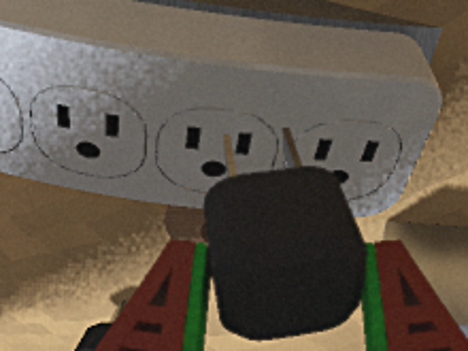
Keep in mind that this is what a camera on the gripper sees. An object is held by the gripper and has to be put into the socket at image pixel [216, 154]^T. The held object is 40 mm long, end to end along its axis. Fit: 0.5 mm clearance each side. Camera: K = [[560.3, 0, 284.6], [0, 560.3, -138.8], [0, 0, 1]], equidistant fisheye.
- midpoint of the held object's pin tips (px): [257, 158]
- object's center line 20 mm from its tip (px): [273, 222]
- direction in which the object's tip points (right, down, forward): [-0.19, -0.18, 0.96]
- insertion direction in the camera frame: [-0.07, -0.29, 0.96]

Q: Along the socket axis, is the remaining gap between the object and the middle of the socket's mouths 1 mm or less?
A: no
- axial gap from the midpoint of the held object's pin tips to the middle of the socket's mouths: 15.3 mm
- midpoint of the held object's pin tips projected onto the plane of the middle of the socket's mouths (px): [255, 113]

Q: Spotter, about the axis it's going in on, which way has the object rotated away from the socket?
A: Counterclockwise

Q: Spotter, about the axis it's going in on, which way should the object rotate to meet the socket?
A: Clockwise

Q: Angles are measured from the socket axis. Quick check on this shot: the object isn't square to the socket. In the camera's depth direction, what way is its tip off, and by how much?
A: Away from the camera, 6°

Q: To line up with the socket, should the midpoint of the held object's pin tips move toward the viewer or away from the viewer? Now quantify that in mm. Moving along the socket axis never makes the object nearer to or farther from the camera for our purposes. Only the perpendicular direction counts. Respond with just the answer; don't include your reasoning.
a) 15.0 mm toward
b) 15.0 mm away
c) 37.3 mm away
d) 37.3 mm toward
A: b

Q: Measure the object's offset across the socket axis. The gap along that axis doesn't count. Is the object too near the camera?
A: Yes
